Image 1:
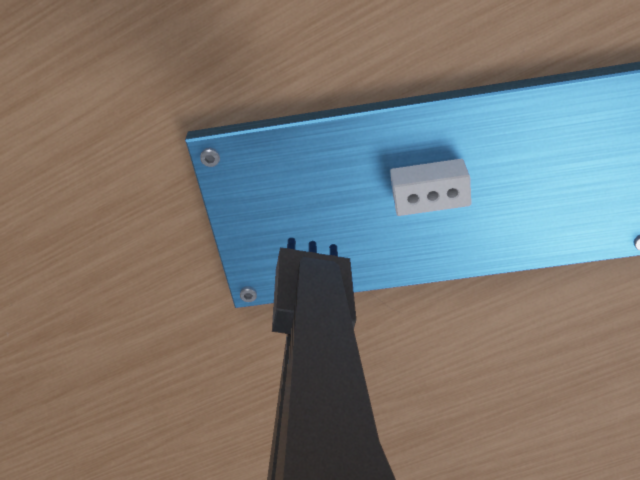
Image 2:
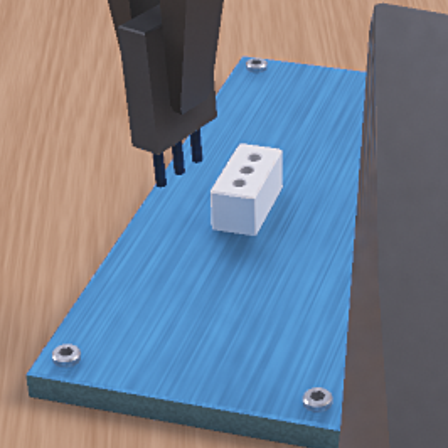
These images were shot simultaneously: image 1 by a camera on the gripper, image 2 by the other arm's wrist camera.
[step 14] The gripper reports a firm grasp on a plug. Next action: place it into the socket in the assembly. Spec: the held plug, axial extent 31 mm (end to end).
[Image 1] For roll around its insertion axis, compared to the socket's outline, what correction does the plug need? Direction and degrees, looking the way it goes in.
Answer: Counterclockwise 20°
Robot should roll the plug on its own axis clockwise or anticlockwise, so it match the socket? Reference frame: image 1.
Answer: anticlockwise
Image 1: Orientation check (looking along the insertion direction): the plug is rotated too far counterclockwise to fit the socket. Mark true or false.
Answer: False
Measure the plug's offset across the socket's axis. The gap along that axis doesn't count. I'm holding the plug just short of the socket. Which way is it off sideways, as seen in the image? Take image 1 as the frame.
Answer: Left.
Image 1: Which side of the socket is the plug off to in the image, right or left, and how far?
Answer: Left, 31 mm
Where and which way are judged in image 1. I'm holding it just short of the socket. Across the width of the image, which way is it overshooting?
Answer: To the left.
